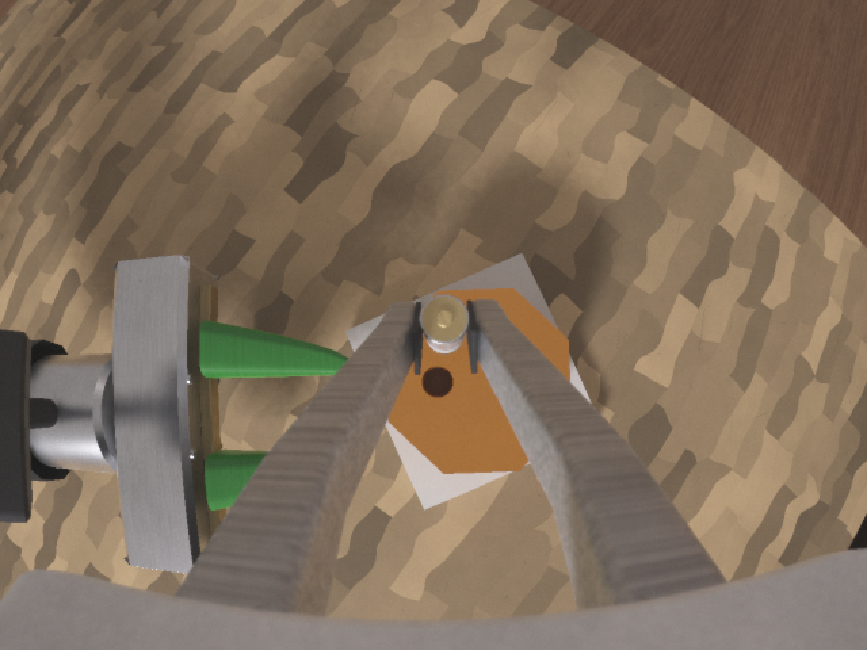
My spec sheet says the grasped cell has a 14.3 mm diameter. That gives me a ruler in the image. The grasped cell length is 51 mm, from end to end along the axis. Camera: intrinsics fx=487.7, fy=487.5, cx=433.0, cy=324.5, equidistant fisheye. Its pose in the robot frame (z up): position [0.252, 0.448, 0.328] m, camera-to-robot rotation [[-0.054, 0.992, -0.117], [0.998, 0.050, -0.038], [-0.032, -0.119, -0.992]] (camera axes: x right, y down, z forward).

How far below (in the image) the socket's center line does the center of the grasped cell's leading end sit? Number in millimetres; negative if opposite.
-17.7

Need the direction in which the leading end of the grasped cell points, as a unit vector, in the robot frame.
[0.00, -0.01, -1.00]

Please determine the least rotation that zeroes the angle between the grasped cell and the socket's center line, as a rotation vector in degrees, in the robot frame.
[0, 0, 0]

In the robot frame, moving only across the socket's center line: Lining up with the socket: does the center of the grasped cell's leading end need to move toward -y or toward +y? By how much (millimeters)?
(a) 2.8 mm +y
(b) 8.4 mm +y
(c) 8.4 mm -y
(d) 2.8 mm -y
d

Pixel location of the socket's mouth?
(437, 381)

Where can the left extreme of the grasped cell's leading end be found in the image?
(426, 335)

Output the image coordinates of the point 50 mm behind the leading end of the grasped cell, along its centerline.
(444, 318)

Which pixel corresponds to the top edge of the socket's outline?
(437, 366)

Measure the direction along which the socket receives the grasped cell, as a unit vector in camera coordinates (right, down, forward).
[0.03, 0.12, 0.99]

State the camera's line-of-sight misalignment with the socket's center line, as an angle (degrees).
1.3°

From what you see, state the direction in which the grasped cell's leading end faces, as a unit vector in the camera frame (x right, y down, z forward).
[0.03, 0.12, 0.99]

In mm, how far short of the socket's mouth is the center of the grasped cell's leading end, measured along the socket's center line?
Can't tell exactly from nearly end-on: about 27 to 51 mm. A look from the side would settle it.

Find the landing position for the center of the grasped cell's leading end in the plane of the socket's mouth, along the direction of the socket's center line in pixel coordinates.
(445, 344)
